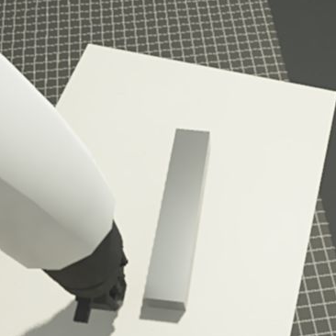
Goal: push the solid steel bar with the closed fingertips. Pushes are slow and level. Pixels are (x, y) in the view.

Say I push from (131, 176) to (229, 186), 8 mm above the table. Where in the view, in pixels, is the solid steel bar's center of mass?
(180, 214)

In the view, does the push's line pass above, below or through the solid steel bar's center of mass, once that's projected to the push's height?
Above it

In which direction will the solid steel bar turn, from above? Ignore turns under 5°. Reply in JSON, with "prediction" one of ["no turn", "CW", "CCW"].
{"prediction": "CW"}
